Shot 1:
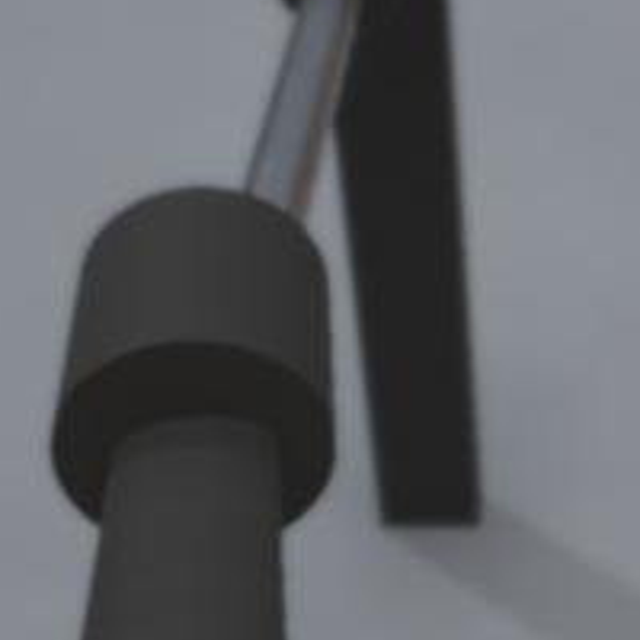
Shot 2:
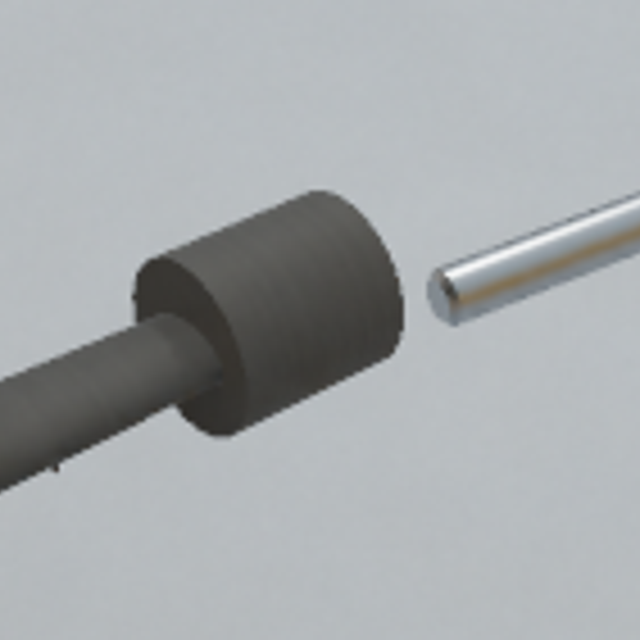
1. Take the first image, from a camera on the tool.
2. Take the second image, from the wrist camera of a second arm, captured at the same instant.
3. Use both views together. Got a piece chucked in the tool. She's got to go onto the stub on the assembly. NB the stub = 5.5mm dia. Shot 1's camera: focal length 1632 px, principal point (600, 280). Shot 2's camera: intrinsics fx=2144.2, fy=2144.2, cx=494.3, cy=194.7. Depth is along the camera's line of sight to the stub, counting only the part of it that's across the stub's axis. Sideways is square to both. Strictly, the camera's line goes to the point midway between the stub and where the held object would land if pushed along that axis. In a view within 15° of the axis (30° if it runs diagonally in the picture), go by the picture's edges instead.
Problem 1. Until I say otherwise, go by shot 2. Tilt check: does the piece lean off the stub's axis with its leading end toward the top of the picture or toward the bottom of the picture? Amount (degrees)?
Up, 4 degrees
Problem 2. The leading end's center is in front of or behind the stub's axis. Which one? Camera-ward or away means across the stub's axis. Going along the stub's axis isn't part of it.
In front
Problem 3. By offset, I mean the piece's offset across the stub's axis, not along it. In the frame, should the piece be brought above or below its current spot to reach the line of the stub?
Below
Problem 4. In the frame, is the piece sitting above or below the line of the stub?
Above
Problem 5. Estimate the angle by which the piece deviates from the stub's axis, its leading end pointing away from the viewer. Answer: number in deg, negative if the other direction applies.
+9
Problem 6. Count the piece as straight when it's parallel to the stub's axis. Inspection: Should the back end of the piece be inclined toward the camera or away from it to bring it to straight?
The back end should be inclined 9° away from the camera.
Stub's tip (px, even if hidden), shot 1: (254, 275)
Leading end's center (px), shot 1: (206, 288)
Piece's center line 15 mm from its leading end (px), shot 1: (197, 434)
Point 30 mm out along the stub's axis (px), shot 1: (166, 593)
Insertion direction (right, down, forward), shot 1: [0.00, -0.61, 0.80]
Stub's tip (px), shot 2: (437, 300)
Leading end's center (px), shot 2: (346, 276)
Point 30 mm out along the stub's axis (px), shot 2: (129, 419)
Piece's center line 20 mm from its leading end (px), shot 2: (153, 364)
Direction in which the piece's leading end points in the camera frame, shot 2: [0.74, -0.33, 0.59]
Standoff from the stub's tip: 8.4 mm
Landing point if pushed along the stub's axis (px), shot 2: (429, 245)
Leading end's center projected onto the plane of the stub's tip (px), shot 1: (229, 214)
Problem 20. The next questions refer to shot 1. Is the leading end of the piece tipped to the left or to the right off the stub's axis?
Left
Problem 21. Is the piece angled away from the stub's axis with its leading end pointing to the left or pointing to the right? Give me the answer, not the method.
Left
